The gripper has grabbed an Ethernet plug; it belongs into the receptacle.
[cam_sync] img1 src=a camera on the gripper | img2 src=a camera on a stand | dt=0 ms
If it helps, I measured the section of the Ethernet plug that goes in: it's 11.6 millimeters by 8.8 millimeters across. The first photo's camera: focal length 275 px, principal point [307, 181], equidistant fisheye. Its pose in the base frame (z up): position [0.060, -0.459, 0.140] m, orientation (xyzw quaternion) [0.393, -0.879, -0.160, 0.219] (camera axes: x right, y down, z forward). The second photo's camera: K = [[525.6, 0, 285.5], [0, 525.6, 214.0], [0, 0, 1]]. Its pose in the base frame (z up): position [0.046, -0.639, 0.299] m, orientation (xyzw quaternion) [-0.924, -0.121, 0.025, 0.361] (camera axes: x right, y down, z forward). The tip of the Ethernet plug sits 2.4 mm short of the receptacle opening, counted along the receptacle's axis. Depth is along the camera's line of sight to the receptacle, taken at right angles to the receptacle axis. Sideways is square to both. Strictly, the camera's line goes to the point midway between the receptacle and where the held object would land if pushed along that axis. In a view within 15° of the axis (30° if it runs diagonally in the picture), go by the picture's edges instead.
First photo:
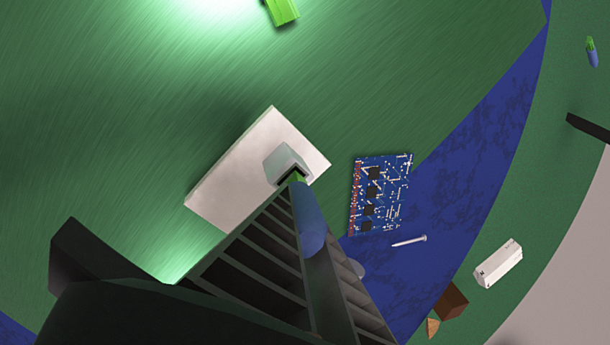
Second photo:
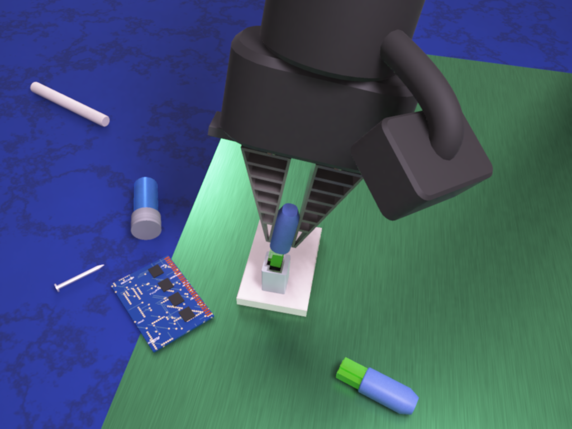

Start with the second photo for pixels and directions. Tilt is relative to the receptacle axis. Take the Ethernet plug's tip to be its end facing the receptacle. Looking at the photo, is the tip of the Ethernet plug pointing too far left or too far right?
It's pointing too far left.
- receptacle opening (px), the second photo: [276, 262]
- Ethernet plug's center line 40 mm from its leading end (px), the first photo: [303, 232]
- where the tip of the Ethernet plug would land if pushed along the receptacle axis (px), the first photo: [290, 181]
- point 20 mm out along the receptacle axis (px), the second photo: [277, 243]
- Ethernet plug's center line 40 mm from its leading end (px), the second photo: [287, 218]
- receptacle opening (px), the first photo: [291, 179]
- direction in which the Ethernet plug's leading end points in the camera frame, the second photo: [-0.18, 0.66, 0.73]
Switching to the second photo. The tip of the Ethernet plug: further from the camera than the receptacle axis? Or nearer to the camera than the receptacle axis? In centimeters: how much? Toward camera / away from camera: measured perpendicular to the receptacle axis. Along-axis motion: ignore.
further, 0.1 cm
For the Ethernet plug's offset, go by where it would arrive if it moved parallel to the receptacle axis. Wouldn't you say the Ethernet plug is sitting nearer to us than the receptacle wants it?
No
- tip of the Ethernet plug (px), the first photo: [291, 183]
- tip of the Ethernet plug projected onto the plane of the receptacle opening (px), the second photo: [276, 261]
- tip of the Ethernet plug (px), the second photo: [276, 259]
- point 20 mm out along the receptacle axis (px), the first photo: [301, 201]
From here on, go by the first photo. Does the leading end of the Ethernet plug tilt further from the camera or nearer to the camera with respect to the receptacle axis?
further
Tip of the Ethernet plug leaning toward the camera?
No
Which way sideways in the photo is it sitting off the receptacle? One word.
left
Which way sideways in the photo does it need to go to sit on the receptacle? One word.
right
